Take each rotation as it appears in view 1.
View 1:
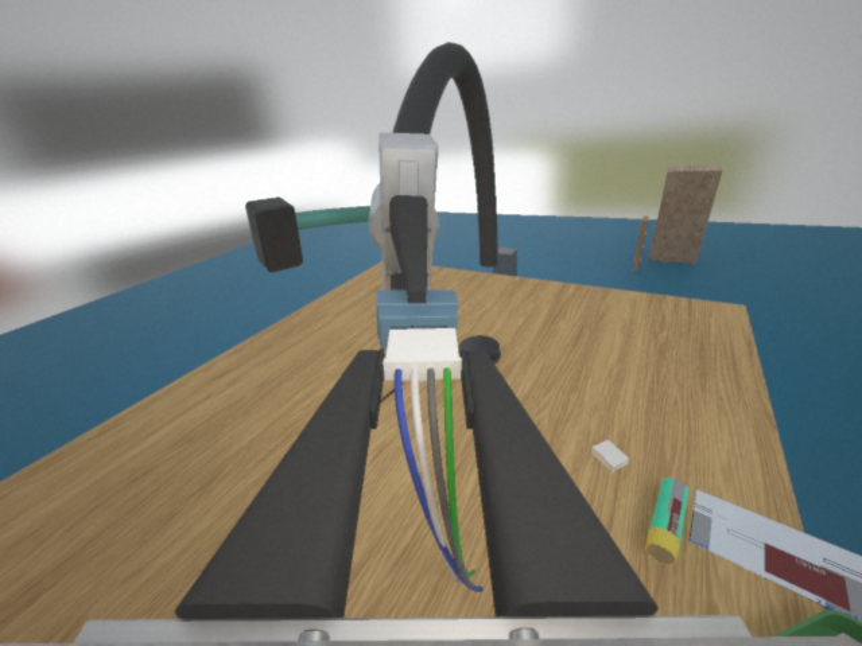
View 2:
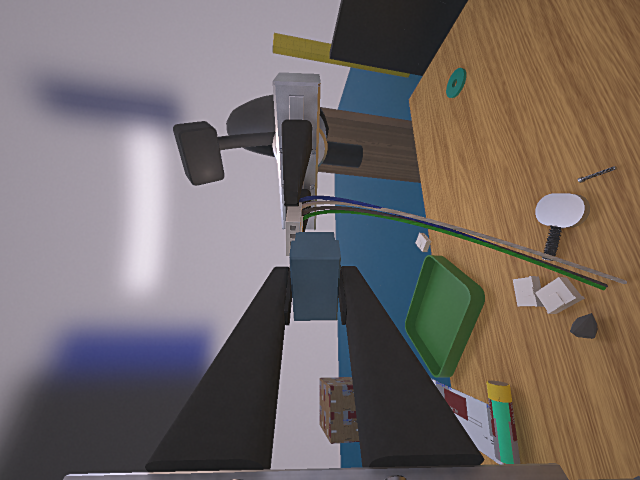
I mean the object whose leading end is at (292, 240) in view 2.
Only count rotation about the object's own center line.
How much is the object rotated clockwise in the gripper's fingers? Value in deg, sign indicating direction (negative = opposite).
-2
